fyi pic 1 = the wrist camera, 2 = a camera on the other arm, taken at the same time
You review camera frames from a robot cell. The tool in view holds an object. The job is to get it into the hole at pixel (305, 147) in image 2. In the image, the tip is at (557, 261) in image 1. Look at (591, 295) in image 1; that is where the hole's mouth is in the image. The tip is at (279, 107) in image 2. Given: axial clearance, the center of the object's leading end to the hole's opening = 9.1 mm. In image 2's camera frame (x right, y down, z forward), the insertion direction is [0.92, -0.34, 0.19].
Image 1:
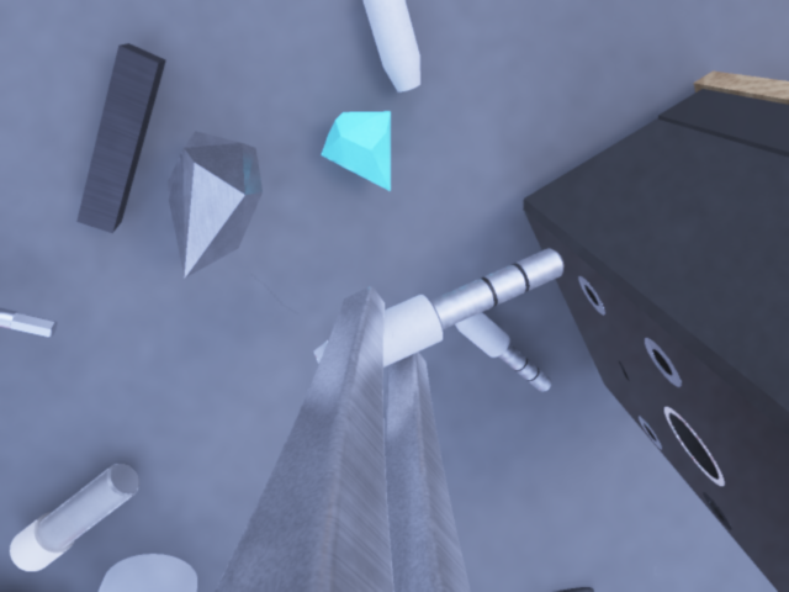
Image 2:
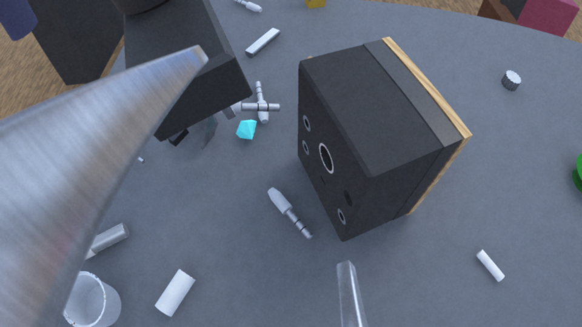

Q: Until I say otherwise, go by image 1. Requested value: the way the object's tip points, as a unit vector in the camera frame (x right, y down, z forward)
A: [0.90, -0.39, 0.20]
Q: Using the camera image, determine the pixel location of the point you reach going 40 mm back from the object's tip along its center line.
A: (385, 338)
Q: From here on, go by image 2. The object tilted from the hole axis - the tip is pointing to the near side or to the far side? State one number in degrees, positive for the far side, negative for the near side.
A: 1.3
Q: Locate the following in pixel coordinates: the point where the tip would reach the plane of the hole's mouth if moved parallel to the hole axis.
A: (290, 104)
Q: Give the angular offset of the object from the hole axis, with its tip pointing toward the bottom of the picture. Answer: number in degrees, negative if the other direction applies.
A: 19.3
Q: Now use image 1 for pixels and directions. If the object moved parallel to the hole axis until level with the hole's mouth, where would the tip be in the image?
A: (595, 238)
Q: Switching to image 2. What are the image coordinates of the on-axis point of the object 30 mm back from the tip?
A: (240, 106)
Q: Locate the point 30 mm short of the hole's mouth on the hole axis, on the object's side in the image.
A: (269, 160)
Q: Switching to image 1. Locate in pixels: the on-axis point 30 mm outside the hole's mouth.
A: (493, 350)
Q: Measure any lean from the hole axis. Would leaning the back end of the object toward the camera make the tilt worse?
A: Yes
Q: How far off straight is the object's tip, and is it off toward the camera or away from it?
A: 18.8°, away from the camera
